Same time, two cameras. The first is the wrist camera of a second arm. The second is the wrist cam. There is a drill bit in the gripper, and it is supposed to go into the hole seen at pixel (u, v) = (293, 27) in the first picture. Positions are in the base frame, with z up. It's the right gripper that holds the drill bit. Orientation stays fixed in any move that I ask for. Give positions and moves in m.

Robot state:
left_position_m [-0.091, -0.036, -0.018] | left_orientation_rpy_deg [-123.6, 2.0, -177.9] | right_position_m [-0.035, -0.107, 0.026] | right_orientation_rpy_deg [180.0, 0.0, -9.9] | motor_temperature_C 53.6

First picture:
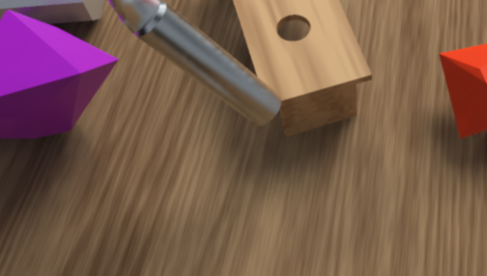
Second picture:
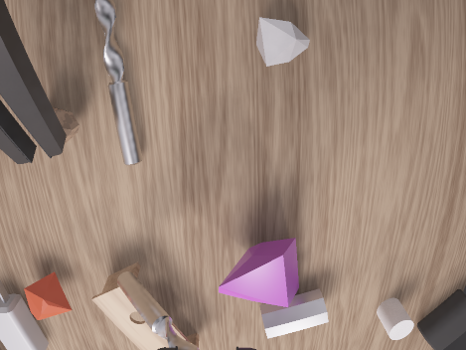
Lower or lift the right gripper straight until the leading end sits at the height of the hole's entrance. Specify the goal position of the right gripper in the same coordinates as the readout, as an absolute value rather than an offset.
[-0.035, -0.107, 0.021]
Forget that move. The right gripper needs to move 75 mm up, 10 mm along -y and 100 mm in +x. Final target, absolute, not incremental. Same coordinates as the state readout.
[0.065, -0.117, 0.101]
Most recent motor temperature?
53.6 C
